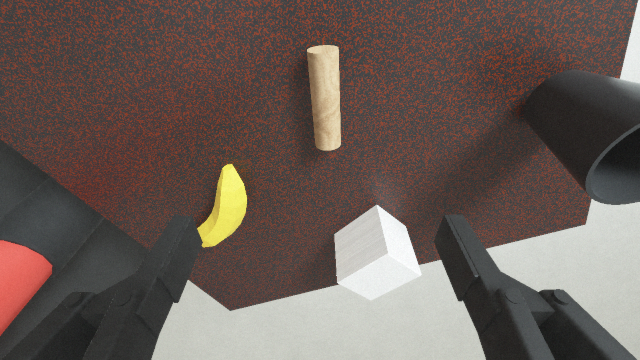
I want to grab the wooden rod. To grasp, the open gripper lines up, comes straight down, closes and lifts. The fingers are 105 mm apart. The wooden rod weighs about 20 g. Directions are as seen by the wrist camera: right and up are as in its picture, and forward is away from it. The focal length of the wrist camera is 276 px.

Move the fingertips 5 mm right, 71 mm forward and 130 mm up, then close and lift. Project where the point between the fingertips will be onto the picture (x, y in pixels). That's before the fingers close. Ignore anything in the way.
[326, 23]

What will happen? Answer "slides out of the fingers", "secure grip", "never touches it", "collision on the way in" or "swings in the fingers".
never touches it

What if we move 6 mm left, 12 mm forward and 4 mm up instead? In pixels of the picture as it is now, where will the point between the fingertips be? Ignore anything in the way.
[306, 216]

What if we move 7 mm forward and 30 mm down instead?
[318, 291]

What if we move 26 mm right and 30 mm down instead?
[377, 296]

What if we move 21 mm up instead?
[318, 180]
